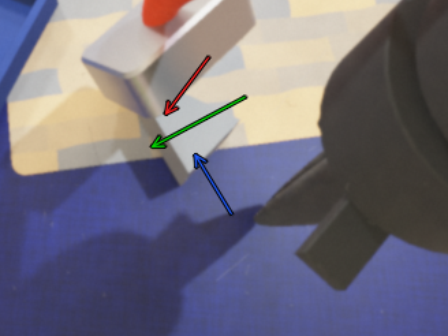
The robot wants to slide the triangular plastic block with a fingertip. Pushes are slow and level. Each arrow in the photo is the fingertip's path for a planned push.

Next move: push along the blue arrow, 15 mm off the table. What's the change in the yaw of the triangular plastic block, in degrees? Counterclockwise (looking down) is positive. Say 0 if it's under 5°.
0

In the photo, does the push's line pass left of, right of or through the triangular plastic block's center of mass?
Through it

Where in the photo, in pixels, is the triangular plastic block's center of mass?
(179, 127)

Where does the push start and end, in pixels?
From (231, 213) to (195, 155)
